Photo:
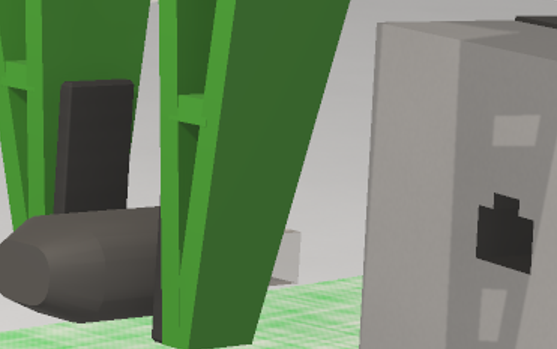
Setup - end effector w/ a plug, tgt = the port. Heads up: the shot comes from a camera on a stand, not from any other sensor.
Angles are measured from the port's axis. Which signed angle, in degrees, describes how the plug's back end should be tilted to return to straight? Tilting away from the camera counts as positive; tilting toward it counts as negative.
+12.5°

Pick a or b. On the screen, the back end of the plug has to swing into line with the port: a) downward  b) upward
b

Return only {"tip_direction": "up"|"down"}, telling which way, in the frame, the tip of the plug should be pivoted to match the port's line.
{"tip_direction": "down"}

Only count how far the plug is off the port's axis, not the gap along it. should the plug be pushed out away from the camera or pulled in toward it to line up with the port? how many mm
pulled in toward the camera, 1.0 mm

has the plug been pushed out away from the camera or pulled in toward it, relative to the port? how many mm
pushed out away from the camera, 1.0 mm

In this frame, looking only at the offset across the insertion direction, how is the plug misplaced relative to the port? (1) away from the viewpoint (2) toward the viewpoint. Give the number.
1
